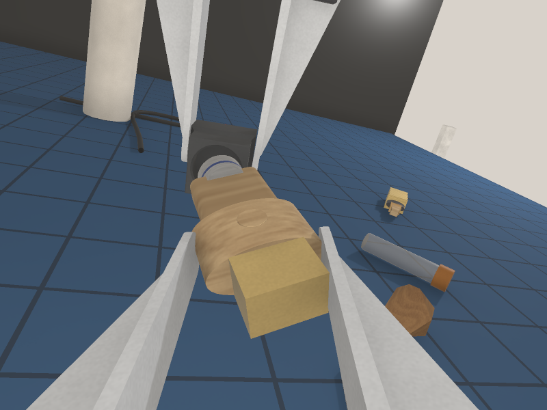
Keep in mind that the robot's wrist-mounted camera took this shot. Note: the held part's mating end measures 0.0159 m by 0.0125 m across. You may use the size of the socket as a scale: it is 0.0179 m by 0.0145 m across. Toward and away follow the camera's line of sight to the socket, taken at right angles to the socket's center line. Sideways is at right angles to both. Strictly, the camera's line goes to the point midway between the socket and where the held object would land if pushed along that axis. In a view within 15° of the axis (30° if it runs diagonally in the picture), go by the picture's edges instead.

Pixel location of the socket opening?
[216, 170]

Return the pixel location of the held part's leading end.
[219, 174]

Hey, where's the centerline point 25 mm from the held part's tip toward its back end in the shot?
[238, 210]

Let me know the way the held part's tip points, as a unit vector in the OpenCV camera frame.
[-0.34, -0.50, 0.80]

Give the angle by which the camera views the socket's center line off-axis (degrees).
20

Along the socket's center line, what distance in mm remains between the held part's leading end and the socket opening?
5 mm

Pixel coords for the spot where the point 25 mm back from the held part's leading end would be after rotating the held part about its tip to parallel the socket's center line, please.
[208, 202]

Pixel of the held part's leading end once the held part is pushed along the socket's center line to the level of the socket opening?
[221, 170]

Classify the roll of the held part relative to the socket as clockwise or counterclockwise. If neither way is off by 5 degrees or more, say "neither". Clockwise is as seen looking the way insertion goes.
Counterclockwise

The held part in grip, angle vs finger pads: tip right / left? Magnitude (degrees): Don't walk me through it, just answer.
20 degrees left

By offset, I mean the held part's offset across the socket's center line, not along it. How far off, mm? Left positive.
-2 mm

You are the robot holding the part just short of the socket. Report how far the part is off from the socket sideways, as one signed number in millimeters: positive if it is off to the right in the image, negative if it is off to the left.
+2 mm

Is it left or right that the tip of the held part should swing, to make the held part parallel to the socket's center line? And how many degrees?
22 degrees right
